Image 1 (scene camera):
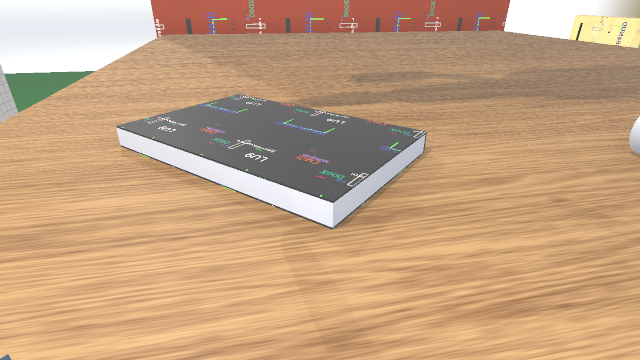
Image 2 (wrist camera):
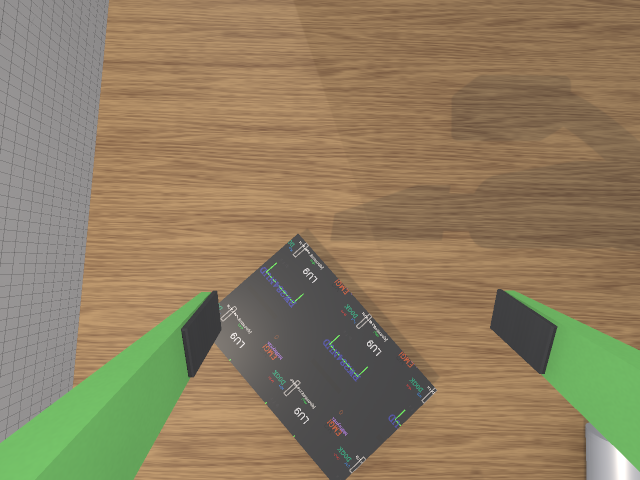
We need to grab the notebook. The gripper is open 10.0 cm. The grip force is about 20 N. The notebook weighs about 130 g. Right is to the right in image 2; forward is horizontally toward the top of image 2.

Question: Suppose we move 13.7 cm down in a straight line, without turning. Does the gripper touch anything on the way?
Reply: Yes.
